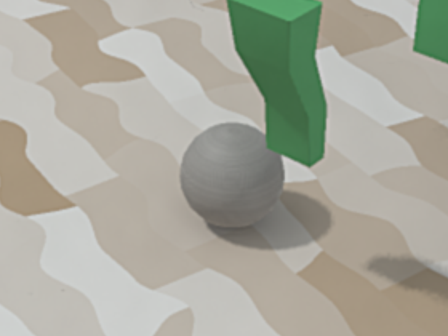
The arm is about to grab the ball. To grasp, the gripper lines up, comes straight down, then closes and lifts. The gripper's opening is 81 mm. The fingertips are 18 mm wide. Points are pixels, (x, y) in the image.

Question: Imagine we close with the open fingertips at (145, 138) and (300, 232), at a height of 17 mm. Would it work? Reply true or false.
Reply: true
